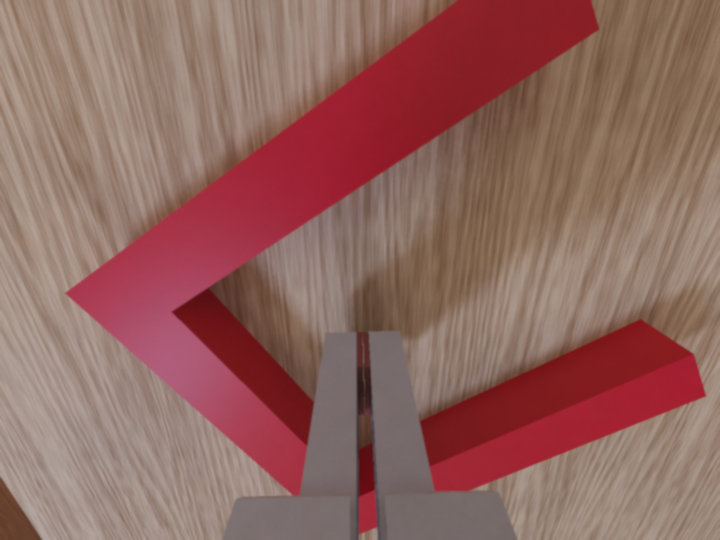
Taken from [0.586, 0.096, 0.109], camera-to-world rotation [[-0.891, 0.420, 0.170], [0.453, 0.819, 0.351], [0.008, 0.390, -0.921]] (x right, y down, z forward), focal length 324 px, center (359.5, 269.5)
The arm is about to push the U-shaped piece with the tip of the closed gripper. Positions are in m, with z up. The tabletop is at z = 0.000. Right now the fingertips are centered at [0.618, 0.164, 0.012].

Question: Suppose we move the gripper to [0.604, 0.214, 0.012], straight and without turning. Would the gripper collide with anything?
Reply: Yes

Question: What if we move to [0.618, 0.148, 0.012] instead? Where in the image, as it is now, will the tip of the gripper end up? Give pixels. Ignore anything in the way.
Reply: [343, 323]
